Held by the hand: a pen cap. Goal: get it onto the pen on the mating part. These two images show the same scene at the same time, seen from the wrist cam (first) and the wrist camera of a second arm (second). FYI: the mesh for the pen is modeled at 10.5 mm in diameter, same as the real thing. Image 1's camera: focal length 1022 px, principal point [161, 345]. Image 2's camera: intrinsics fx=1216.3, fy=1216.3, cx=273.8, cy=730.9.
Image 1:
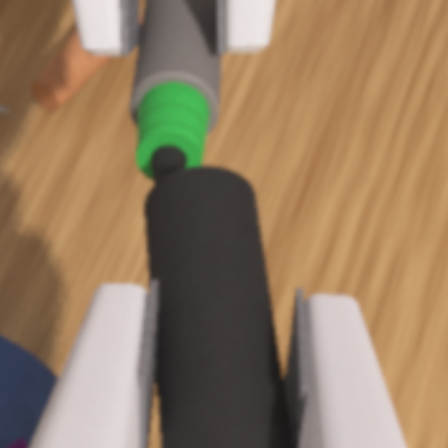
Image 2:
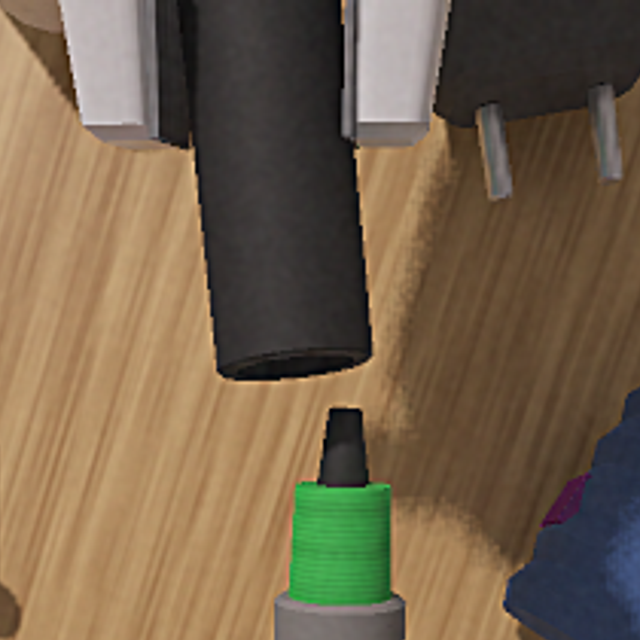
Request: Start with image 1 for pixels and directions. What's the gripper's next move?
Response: Tilt the pen cap's rear end 8.0 degrees left and 8.3 degrees toward the camera, pivoting on its leading end. Shift the pen cap 4.6 mm left and 2.0 mm away from the camera. Then slide it straight on.

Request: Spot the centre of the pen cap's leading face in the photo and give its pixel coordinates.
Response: [199, 202]

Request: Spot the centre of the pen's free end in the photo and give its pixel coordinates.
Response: [165, 193]

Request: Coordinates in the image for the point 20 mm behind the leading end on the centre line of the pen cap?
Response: [213, 328]

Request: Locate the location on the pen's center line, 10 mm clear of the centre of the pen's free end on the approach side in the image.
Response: [160, 243]

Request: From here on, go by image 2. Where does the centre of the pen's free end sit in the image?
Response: [345, 408]

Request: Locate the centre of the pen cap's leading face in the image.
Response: [295, 366]

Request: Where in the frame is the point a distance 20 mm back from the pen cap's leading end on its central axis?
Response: [273, 146]

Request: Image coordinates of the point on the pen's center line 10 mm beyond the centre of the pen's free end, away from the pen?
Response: [348, 298]

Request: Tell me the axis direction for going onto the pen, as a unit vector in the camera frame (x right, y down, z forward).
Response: [-0.01, 0.96, 0.29]

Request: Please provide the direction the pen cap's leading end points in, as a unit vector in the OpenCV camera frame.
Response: [0.10, 0.99, 0.13]

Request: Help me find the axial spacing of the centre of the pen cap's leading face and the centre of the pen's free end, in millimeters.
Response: 3.8

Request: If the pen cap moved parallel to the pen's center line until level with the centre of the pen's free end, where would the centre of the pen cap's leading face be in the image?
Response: [294, 408]

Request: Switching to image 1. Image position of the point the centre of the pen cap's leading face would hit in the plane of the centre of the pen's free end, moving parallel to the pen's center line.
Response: [200, 184]

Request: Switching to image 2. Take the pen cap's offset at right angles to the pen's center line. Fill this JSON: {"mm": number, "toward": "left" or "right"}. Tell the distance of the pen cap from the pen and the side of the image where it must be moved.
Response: {"mm": 4.8, "toward": "right"}

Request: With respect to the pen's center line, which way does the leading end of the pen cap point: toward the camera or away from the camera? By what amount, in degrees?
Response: 9.2 degrees toward

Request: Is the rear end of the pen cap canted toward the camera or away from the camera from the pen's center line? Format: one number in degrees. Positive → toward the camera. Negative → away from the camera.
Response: -9.2
